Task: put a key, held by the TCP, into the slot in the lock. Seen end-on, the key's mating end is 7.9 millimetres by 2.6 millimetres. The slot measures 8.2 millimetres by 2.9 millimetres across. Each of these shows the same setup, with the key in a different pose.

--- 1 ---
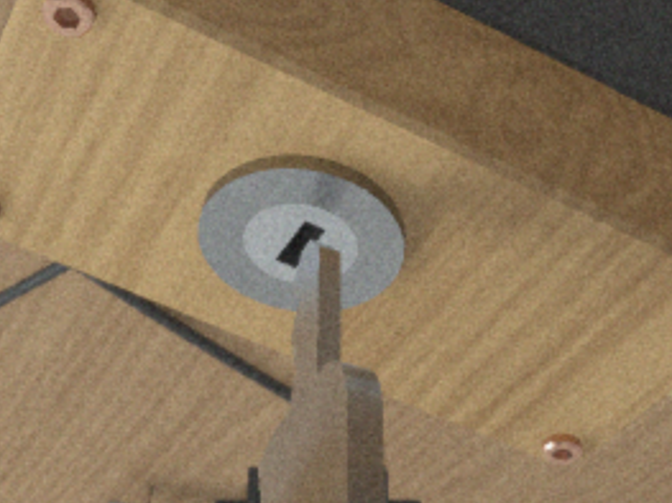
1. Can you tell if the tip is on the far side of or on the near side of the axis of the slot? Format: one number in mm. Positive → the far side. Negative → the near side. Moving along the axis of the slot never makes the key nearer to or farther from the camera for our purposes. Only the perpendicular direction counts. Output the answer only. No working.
-4
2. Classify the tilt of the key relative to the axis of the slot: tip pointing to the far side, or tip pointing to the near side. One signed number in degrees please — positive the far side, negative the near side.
-2
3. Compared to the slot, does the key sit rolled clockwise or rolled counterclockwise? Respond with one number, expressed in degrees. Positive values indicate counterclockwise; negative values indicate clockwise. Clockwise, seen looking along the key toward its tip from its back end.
4
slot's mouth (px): (300, 244)
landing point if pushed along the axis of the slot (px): (320, 222)

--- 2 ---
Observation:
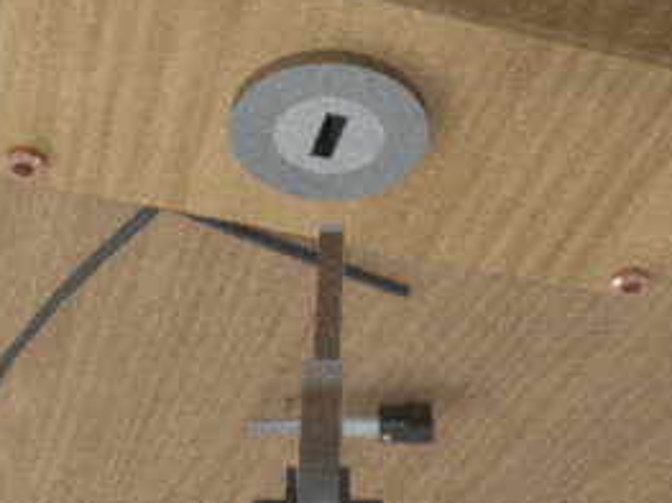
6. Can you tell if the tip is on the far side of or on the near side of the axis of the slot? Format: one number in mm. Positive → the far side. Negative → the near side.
-3
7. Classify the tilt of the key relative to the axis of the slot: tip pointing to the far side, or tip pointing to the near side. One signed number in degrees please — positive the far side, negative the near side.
-3
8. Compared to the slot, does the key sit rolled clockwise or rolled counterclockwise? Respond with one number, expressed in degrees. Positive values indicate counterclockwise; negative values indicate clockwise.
17
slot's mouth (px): (328, 136)
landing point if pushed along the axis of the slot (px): (335, 122)
